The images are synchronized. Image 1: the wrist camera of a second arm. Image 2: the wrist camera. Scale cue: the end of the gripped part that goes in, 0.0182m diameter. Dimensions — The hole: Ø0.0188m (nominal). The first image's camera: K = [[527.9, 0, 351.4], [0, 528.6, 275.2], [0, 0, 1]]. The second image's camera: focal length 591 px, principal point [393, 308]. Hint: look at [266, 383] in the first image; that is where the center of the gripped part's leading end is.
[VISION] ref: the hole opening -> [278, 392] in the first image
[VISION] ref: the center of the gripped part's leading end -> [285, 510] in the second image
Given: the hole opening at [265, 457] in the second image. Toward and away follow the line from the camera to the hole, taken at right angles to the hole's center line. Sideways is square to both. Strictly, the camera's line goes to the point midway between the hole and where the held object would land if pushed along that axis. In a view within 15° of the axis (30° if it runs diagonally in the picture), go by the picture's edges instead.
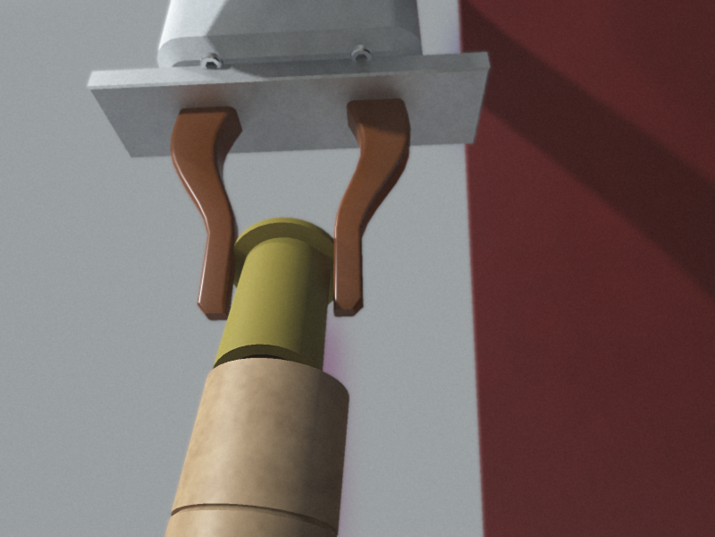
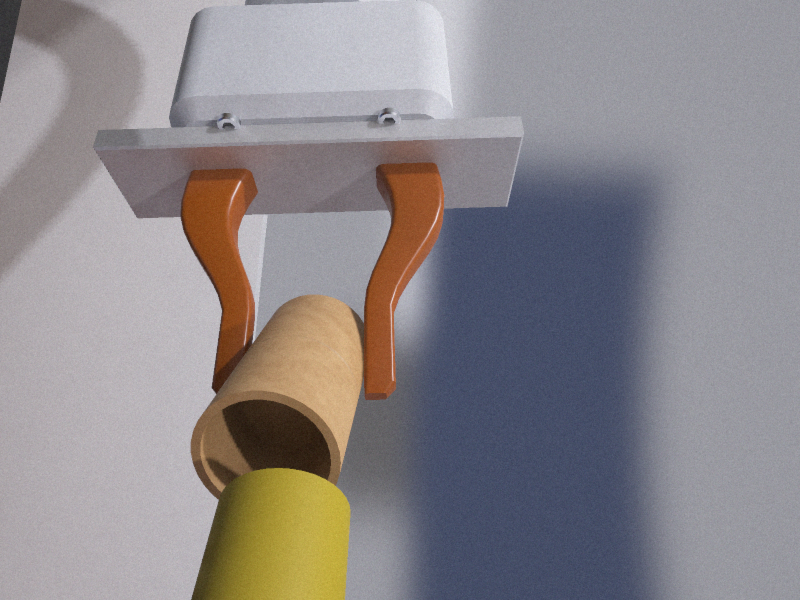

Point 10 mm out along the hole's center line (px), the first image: [288, 335]
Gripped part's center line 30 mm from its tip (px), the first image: [286, 274]
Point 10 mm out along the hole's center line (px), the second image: [244, 504]
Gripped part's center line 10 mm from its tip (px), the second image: [273, 579]
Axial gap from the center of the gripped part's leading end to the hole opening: 4 mm
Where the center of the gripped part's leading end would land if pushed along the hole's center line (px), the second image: [291, 492]
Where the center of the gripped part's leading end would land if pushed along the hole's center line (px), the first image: [262, 406]
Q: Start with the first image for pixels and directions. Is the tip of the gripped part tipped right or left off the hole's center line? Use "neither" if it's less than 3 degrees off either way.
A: neither
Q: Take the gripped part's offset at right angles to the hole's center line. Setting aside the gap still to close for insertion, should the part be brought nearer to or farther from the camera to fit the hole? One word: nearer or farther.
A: nearer
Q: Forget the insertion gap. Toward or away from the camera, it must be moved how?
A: Toward the camera
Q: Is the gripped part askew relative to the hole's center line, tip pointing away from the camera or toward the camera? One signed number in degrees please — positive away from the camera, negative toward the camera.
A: -15.9
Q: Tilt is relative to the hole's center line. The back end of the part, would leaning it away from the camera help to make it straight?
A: No
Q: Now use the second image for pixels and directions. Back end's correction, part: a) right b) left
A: b
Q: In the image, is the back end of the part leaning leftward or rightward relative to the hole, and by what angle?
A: Rightward, 9.3°
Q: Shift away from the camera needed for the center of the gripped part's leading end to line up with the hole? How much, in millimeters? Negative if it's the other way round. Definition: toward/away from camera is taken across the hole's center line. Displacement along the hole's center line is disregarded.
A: -4
